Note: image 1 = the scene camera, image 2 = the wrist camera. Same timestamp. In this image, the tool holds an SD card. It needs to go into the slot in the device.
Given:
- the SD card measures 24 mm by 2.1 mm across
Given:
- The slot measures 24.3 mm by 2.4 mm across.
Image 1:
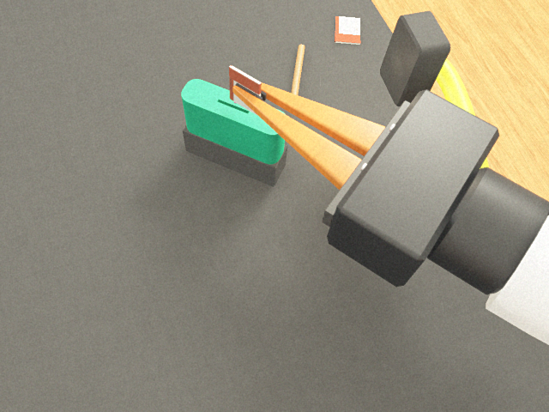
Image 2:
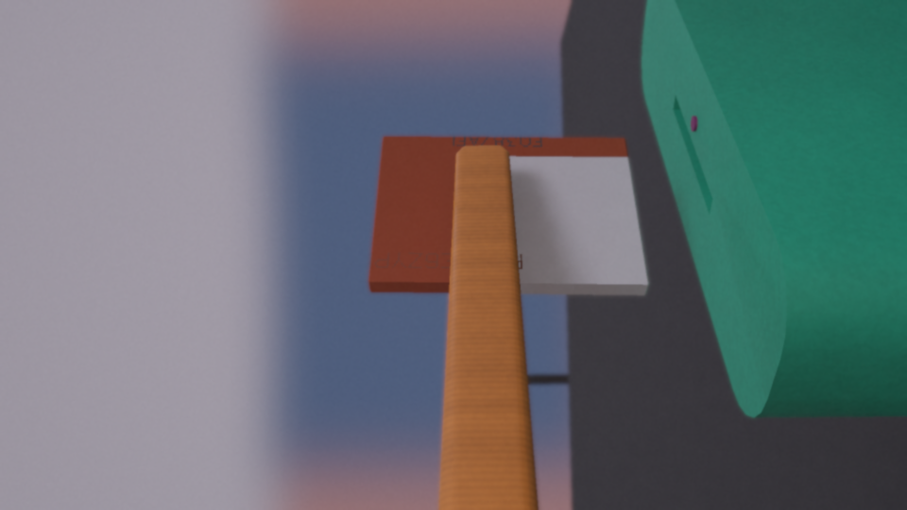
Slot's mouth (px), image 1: (233, 106)
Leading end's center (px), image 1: (244, 106)
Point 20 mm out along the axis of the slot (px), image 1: (232, 88)
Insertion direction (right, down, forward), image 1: [-0.05, 0.45, 0.89]
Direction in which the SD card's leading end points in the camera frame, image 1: [-0.06, 0.47, 0.88]
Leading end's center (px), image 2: (635, 211)
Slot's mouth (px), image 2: (691, 150)
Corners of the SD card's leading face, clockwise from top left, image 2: (625, 137), (649, 284), (646, 295), (623, 149)
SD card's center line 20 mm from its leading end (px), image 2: (473, 210)
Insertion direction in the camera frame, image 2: [1.00, -0.02, -0.04]
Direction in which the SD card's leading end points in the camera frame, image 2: [1.00, 0.01, -0.01]
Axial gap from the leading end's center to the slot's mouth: 8.4 mm
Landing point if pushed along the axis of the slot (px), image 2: (704, 210)
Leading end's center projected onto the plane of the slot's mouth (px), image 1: (244, 113)
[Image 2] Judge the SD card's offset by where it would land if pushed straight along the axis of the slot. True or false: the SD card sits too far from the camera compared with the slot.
False
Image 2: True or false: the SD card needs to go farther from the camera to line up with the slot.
True
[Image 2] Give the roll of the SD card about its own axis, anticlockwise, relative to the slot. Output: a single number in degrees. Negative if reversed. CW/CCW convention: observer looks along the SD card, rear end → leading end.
-11
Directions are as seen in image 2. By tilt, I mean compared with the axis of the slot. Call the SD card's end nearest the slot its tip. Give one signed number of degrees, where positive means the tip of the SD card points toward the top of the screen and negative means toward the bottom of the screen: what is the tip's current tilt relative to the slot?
-2
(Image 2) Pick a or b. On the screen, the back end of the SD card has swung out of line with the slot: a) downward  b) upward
b
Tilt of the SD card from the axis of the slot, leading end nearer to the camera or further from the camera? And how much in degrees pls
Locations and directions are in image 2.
1° further
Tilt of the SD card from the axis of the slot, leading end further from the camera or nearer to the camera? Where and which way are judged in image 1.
Nearer
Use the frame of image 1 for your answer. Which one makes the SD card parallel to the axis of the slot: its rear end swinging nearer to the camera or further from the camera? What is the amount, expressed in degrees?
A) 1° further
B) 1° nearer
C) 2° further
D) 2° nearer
D
